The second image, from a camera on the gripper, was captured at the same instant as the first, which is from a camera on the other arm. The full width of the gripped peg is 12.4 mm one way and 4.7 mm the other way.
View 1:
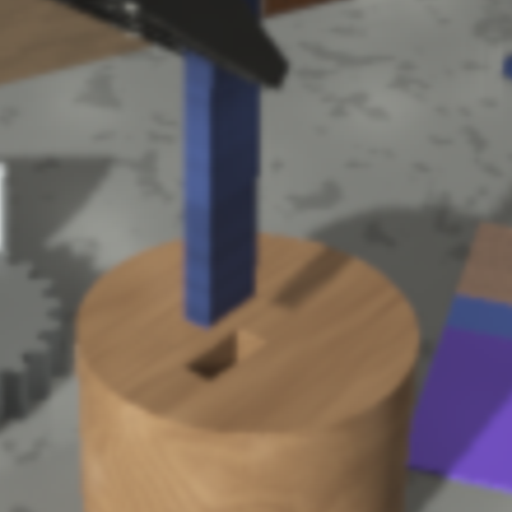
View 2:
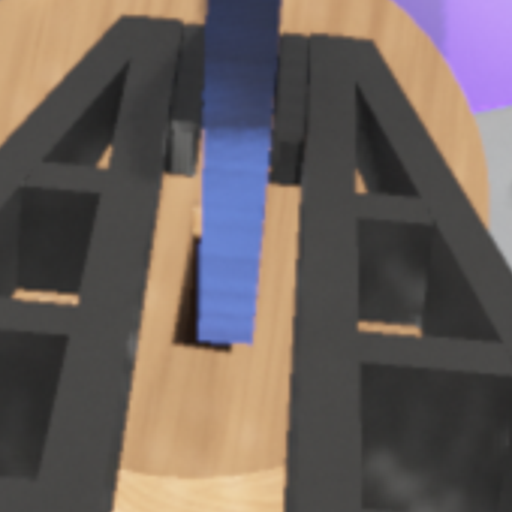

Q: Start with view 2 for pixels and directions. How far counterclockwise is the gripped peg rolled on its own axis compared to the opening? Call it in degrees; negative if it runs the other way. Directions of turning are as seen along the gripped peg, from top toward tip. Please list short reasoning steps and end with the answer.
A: Across its tip, its midline runs from (206, 273) to (258, 277)
Matched to the opening, that would run from (206, 271) to (258, 279)
So it's rolled about 3° counterclockwise
Answer: +3

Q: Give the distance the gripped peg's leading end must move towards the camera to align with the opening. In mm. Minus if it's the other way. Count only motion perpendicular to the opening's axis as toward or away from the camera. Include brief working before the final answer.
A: View 2: tip at (232, 275), opening at (212, 280)
View 1: tip at (220, 306), opening at (223, 354)
Let g be the gap along the axis, d the offset away from view 2's camera, and s the offset to the right in view 2
s ≈ 1.8 mm
In view 2 it looks 0.5 mm out along the axis: 0.33 g + 0.95 d - 0.01 s = 0.5
In view 1 it looks 7.3 mm out along the axis: 0.8 g + 0.49 d - 0.35 s = 7.3
Solving: g = 12.2 mm, d = -3.7 mm
Answer: -3.7

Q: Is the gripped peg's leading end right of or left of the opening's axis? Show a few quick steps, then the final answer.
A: Tip at (232, 275), opening at (212, 280)
Gap along the axis ≈ 12.0 mm
Pushed straight in, it lands at (228, 318)
Its miss has a component of 19.2 px right
Scale that way ≈ 10.68 px/mm
Offset = 19.2 / 10.68 = 1.8 mm
Answer: Right

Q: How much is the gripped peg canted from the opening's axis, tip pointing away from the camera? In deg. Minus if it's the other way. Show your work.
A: If it were straight, the gripped peg would be seen about 19° from end-on
It's seen about 20° from end-on
Its top leans 20 - 19 = 1° farther from the camera, so its tip points closer to the camera
Answer: -1
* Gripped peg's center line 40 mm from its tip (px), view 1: (223, 71)
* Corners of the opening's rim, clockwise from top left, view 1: (183, 366), (237, 329), (263, 342), (210, 380)
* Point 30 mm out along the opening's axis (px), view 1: (226, 193)
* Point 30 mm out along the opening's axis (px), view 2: (221, 160)
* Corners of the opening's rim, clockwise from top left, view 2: (194, 210), (251, 219), (230, 351), (171, 343)
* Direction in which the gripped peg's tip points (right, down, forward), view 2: [-0.08, 0.45, 0.89]
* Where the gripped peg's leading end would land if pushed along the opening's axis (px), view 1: (219, 369)
